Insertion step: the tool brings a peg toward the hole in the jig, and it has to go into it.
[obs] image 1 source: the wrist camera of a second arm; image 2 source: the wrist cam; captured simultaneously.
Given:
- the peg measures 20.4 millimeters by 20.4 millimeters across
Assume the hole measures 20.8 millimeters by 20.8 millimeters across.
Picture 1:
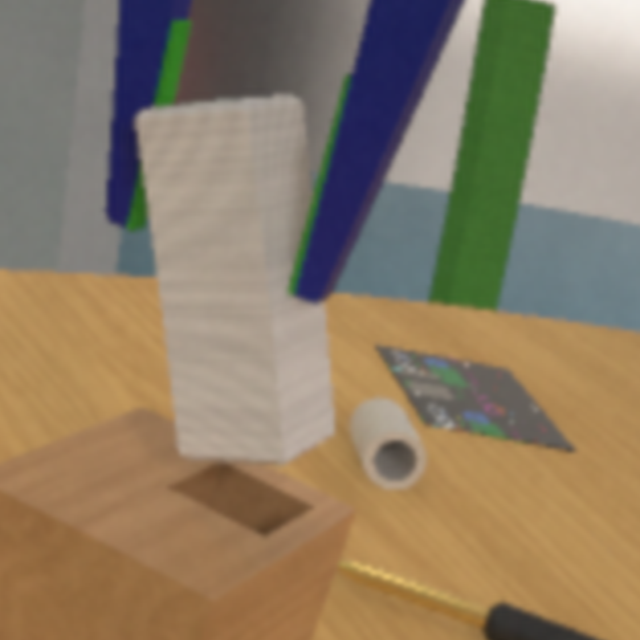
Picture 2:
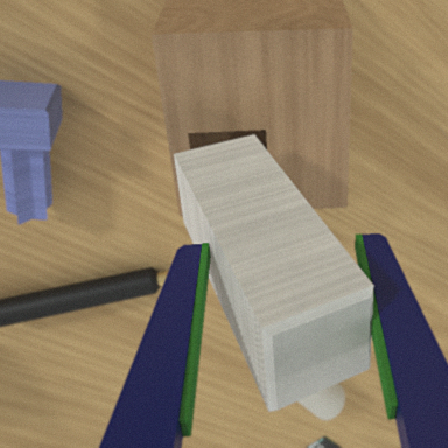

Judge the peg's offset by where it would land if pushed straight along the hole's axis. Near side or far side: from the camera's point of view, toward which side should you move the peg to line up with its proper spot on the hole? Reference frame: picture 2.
Far side
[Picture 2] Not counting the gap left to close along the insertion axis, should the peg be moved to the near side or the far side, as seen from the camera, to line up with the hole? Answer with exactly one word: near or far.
far
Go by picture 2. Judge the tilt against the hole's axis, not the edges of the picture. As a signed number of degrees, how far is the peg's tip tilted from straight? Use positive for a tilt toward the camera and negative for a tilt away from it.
-6°
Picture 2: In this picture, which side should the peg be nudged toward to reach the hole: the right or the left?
It should be nudged toward the right.
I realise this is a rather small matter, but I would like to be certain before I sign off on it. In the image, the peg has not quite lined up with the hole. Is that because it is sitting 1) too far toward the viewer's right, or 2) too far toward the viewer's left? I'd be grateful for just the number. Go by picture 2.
2
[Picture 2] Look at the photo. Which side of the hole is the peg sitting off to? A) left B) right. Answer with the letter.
A
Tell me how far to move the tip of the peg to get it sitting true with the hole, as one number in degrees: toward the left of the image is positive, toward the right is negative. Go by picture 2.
-21°
